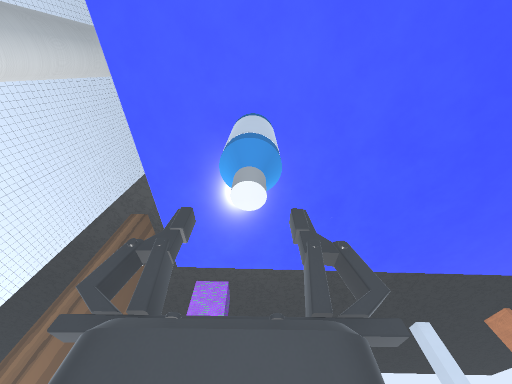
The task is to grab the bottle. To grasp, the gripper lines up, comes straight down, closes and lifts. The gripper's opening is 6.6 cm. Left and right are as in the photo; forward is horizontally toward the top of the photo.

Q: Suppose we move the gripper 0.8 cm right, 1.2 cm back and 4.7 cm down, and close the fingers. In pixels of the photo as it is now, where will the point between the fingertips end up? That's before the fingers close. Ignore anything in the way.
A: [254, 192]

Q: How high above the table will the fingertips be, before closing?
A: 12.6 cm

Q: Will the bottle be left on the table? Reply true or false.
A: true

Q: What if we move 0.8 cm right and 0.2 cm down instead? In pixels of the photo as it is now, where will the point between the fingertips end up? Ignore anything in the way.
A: [253, 213]

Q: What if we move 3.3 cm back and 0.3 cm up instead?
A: [243, 249]

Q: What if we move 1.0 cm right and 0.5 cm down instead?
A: [256, 210]

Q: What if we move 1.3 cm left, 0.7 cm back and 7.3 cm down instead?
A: [235, 174]

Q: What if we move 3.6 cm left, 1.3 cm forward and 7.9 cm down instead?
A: [211, 153]

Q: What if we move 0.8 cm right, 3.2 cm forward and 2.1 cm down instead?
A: [254, 160]

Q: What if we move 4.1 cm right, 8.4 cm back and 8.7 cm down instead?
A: [280, 219]

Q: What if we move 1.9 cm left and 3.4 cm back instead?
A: [219, 247]
